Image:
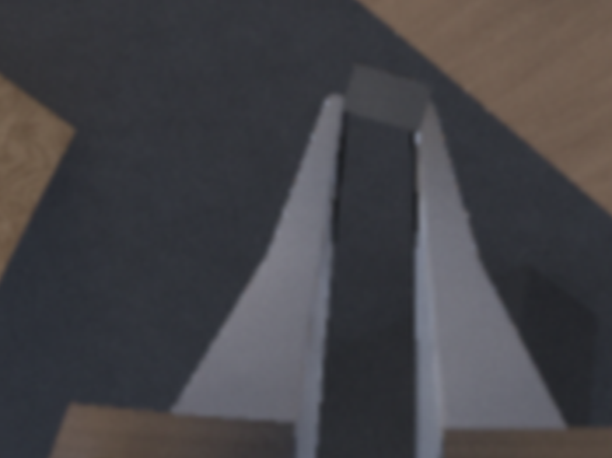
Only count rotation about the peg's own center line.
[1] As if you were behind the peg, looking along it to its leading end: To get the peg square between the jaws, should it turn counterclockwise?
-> yes
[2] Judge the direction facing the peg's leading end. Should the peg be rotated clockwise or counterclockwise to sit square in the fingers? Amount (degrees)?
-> clockwise, 14 deg
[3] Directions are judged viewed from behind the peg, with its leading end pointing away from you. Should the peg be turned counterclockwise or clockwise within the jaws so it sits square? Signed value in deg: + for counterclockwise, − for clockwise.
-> 14
